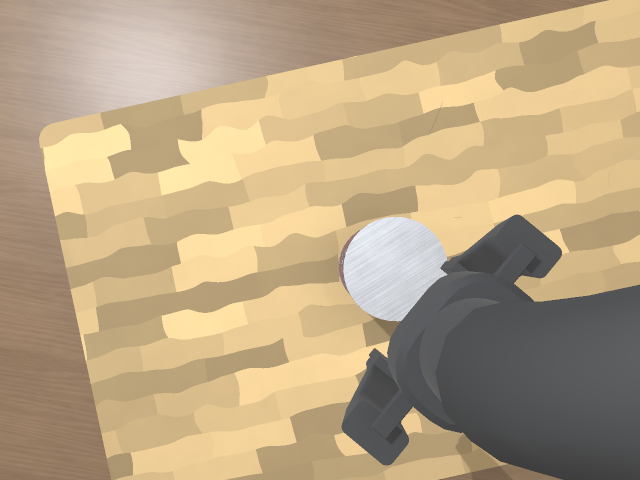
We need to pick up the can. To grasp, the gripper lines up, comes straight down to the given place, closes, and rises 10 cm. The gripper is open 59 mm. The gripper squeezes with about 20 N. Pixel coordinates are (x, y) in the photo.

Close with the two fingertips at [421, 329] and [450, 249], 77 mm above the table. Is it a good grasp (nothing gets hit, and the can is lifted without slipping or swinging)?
No.
